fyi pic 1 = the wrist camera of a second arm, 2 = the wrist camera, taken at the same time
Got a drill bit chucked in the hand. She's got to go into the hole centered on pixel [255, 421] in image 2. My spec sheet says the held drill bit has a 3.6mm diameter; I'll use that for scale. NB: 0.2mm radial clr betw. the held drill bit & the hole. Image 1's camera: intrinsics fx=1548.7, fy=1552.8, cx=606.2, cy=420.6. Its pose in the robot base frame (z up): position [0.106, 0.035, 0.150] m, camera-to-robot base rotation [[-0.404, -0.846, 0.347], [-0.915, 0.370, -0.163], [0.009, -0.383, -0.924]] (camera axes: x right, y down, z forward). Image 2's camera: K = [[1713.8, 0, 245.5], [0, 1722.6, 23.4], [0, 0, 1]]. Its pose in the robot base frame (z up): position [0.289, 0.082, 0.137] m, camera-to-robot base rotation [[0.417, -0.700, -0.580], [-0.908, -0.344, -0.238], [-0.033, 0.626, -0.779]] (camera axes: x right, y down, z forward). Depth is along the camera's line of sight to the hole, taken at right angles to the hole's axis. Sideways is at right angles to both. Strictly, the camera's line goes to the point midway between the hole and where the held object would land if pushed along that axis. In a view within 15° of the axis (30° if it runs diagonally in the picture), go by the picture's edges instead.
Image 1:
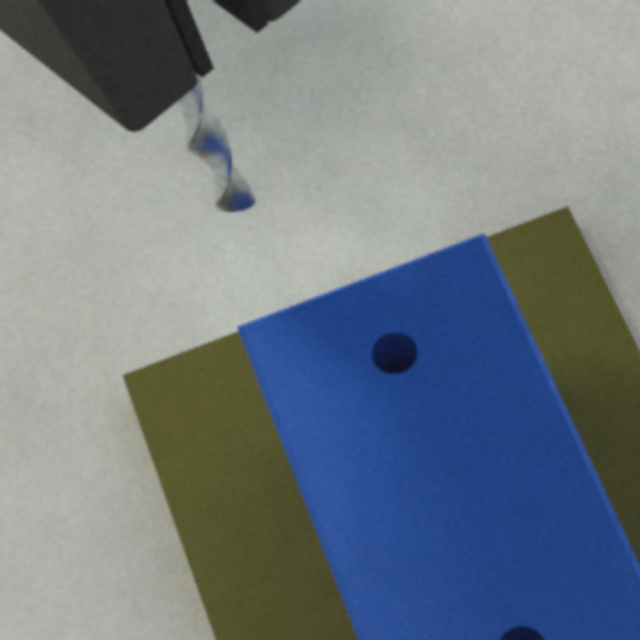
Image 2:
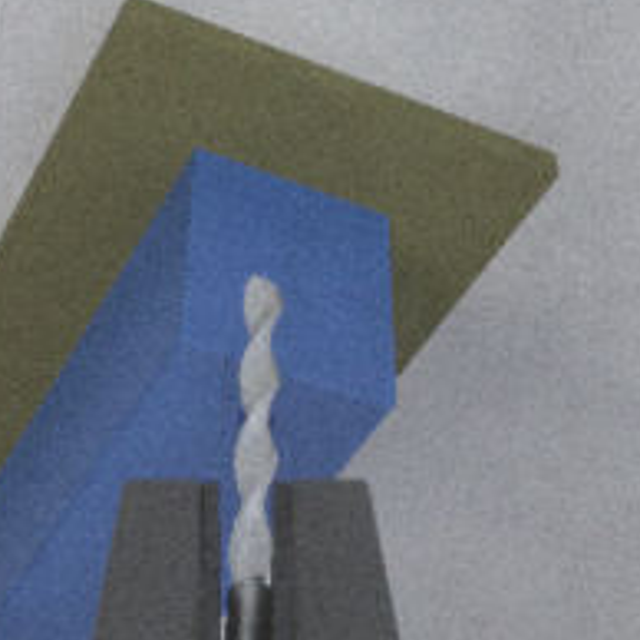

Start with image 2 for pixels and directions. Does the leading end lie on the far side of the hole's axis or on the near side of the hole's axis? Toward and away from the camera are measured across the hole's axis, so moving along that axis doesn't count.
near side
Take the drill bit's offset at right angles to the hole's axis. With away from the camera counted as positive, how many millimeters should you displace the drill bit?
20 mm
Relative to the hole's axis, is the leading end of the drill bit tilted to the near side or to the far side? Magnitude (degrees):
far side, 3 deg
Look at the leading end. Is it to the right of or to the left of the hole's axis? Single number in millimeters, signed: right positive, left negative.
0
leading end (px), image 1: (236, 204)
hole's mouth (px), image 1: (394, 353)
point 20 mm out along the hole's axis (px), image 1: (362, 237)
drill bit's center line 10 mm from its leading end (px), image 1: (205, 139)
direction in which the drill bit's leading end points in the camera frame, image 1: [0.03, 0.41, 0.91]
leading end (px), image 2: (264, 286)
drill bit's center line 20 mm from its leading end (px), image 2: (256, 461)
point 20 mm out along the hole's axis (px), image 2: (248, 602)
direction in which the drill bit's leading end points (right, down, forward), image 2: [0.04, -0.59, 0.81]
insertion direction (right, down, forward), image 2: [0.03, -0.63, 0.78]
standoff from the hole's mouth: 1 mm
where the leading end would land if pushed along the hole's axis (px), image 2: (264, 280)
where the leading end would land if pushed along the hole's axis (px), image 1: (237, 208)
